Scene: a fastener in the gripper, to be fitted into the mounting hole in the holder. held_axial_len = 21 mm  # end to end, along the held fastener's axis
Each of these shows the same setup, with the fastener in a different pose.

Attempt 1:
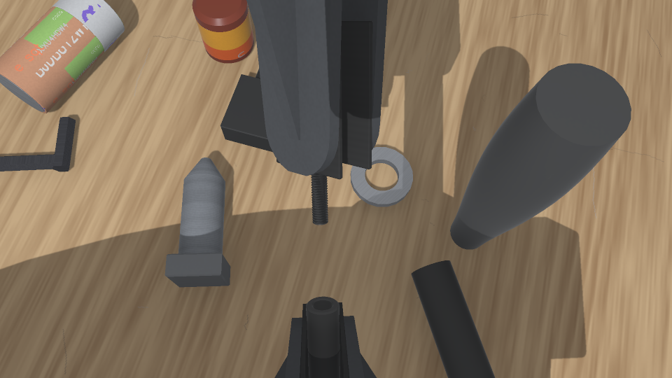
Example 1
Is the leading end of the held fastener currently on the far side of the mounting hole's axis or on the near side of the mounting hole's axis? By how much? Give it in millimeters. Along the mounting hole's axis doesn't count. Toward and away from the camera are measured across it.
0 mm
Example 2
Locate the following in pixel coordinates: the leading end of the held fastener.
[320, 222]
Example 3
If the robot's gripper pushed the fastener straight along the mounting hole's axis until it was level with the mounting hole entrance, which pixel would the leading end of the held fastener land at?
[322, 304]

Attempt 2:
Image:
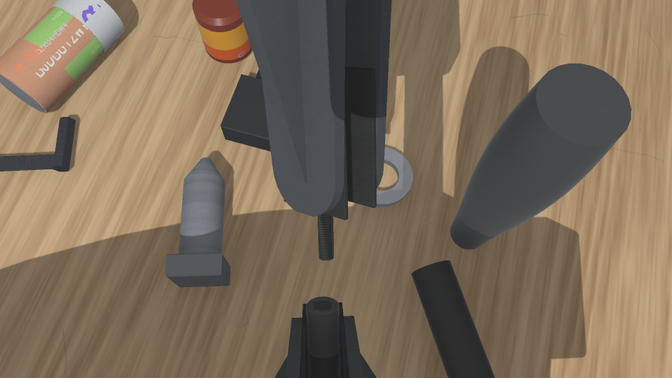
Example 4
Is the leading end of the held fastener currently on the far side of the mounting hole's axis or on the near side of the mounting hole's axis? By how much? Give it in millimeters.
1 mm to the far side
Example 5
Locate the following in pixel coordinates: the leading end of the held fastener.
[326, 257]
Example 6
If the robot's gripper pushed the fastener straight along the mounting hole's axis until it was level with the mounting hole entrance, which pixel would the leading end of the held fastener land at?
[327, 302]

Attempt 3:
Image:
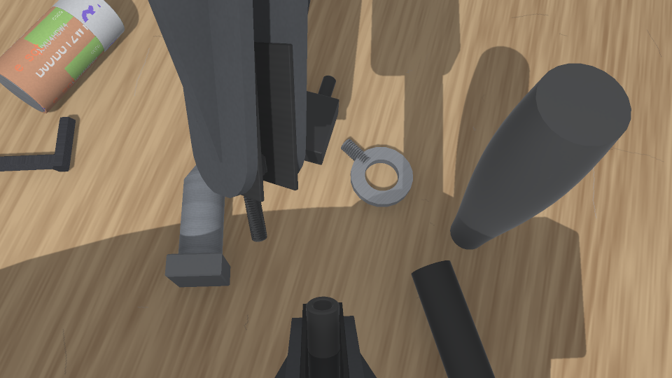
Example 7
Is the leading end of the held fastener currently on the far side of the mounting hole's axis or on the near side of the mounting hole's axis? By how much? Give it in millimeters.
2 mm to the far side
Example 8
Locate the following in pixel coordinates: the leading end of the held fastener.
[259, 238]
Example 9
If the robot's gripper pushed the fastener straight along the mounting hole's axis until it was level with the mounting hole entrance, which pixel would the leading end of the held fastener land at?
[264, 304]
